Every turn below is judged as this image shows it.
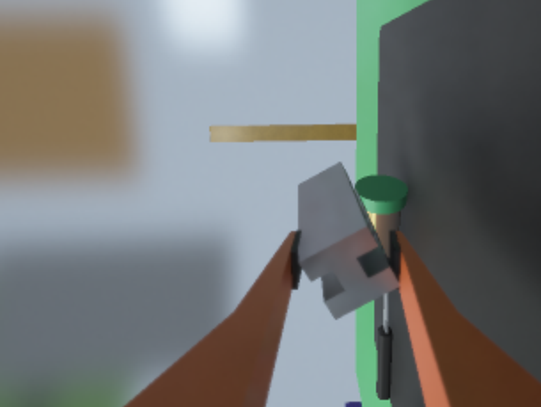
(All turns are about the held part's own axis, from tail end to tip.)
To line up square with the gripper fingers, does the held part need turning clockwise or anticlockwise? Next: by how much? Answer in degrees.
clockwise, 28.0°

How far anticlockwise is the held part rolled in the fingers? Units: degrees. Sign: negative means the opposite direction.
28.0
